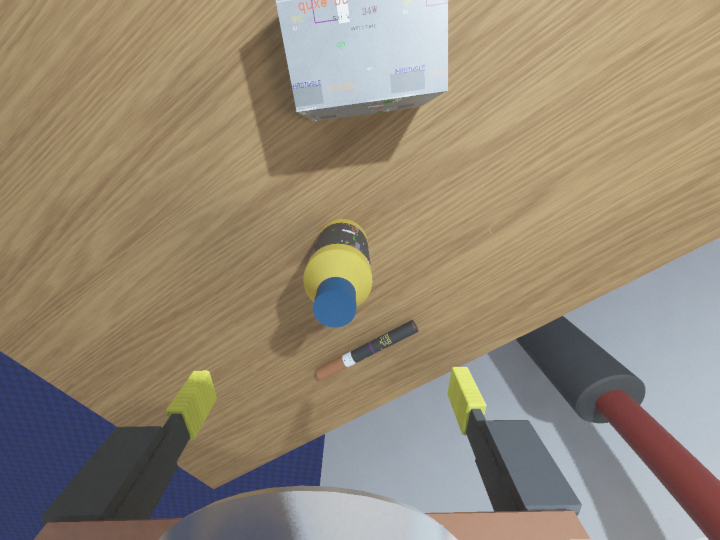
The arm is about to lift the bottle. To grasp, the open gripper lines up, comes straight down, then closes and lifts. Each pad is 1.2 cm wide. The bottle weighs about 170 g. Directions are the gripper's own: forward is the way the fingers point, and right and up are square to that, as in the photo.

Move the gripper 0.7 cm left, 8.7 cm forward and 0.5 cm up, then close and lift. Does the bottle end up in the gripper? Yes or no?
No

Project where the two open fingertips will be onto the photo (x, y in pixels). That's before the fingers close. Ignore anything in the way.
(261, 277) and (400, 276)

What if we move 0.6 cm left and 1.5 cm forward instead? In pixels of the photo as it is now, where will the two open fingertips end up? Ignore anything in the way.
(215, 359) and (425, 356)

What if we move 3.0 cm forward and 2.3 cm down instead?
(249, 373) and (426, 370)

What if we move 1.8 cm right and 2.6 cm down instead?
(268, 429) and (482, 425)

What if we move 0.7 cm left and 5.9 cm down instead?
(224, 476) and (418, 472)

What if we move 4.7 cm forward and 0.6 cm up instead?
(251, 308) and (423, 306)

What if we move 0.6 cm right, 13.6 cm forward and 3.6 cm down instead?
(299, 295) and (404, 294)

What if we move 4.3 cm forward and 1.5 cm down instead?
(255, 343) and (422, 341)

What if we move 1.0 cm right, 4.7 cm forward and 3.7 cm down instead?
(279, 368) and (433, 366)
